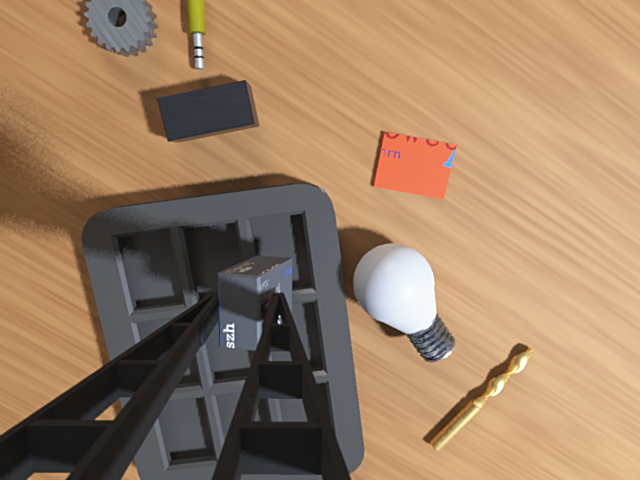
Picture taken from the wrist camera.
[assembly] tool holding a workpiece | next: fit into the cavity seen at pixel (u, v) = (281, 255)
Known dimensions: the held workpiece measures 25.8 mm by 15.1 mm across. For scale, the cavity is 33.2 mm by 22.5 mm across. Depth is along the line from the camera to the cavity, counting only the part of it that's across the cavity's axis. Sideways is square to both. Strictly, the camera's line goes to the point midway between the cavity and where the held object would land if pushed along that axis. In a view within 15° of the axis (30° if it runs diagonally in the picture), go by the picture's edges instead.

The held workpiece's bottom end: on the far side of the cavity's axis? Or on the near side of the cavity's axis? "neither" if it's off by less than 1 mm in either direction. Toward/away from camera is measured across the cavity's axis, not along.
far side
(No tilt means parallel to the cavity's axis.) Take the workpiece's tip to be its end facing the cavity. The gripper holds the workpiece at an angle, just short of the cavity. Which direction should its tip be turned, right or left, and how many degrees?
Left, 14.3 degrees
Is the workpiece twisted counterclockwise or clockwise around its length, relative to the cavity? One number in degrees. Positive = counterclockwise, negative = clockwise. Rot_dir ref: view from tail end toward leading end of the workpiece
-8.0
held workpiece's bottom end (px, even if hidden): [275, 287]
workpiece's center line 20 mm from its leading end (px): [256, 299]
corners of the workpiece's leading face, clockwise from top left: [259, 257], [290, 259], [290, 316], [259, 313]
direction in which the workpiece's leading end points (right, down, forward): [0.24, -0.13, 0.96]
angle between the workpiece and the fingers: 14.3°
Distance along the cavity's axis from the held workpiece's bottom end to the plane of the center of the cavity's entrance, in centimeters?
Can't tell exactly when looking along the axis: probably 0.00 to 1.20 cm. A side view would help.
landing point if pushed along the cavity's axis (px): [276, 282]
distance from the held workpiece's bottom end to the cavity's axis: 1.18 cm
